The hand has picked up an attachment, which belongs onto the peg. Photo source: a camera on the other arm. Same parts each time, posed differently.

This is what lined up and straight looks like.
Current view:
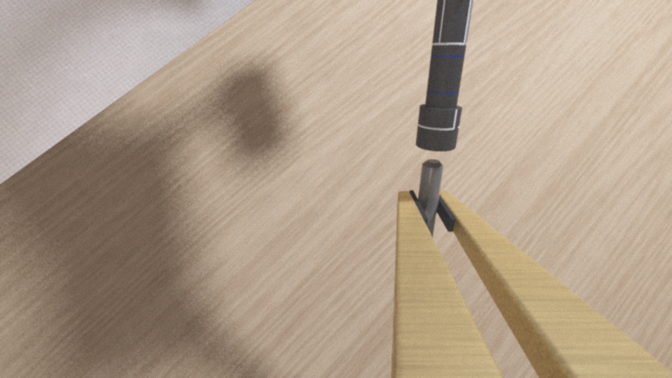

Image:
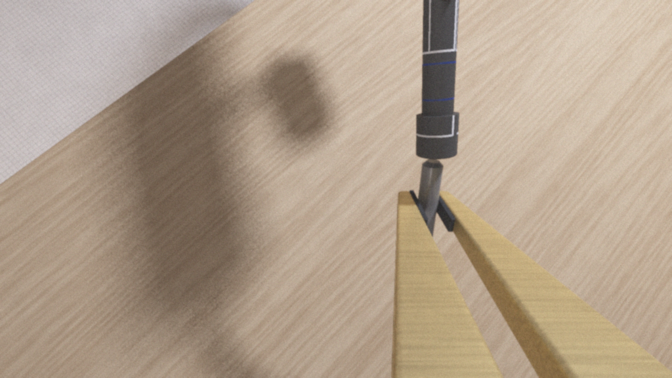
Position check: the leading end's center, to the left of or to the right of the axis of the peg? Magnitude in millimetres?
0.7 mm right
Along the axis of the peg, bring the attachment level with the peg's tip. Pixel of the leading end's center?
[434, 163]
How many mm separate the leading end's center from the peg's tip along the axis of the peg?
3.7 mm

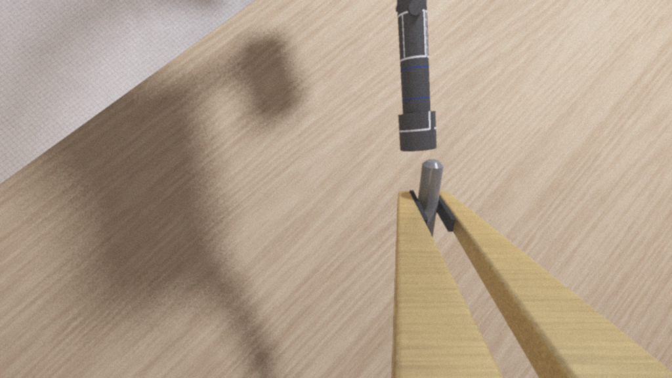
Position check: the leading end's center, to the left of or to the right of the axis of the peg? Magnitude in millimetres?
6.4 mm left
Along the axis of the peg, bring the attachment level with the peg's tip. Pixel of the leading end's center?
[417, 153]
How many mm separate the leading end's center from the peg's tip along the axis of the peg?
1.8 mm

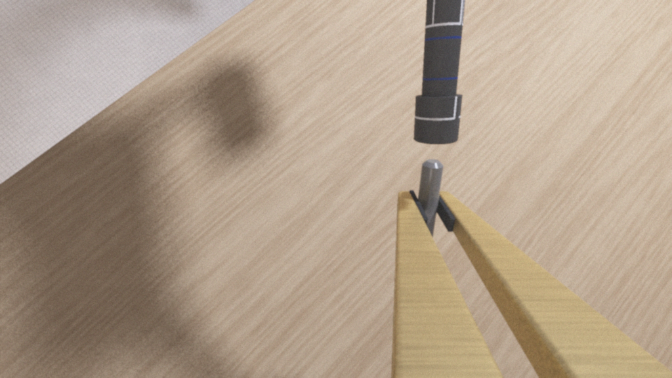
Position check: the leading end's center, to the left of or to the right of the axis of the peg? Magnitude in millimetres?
0.3 mm left
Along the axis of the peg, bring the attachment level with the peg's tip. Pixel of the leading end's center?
[431, 168]
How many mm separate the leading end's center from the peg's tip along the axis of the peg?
10.8 mm

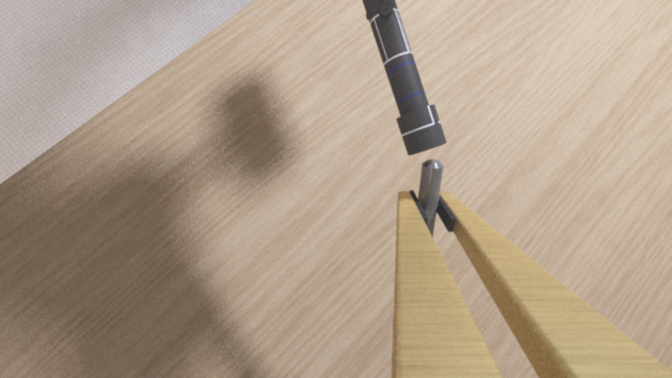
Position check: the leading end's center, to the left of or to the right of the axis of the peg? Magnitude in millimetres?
2.8 mm left
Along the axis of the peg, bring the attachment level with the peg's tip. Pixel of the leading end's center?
[425, 161]
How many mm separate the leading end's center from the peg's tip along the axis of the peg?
4.9 mm

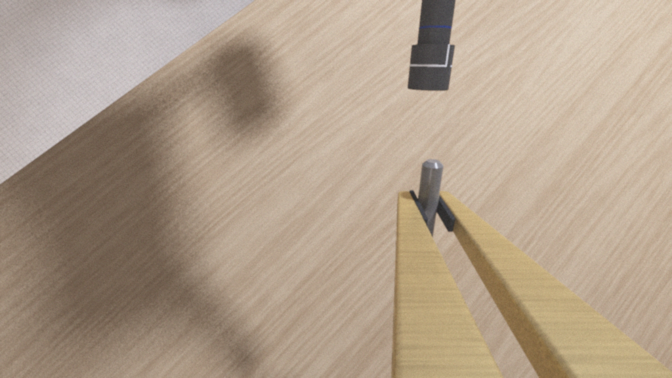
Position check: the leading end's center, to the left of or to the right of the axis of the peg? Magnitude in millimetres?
5.4 mm left
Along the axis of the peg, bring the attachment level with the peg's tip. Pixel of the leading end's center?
[419, 156]
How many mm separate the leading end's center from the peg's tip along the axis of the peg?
26.3 mm

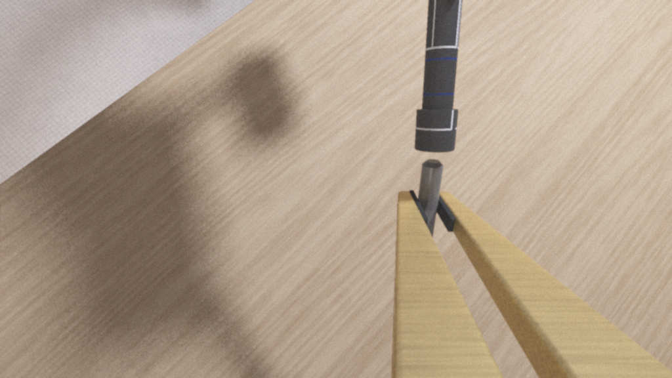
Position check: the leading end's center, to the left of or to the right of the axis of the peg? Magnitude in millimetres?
0.2 mm left
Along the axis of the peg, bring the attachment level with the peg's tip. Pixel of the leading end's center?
[432, 160]
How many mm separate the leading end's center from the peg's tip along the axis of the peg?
4.7 mm

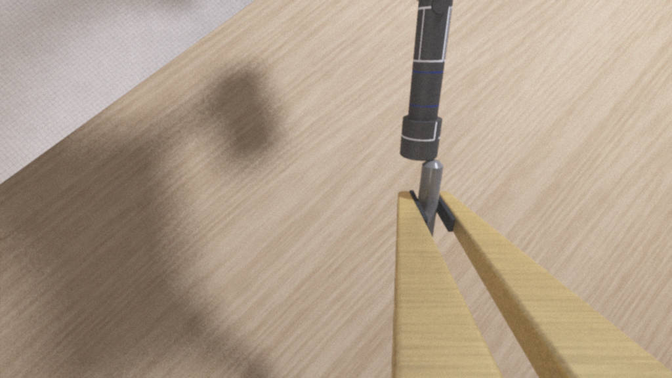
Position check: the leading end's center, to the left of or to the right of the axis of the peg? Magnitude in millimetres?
6.0 mm left
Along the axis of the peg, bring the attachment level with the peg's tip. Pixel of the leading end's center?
[417, 156]
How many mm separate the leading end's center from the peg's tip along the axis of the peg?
0.8 mm
